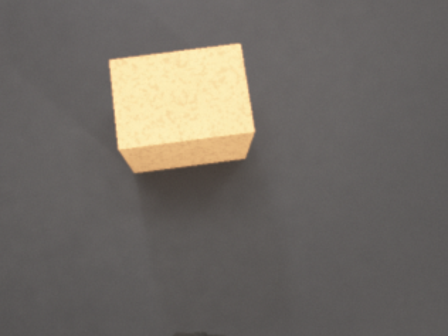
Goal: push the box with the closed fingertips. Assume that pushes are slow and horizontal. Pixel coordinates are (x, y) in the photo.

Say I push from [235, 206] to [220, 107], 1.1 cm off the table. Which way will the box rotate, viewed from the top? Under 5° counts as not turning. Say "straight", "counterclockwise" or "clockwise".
counterclockwise
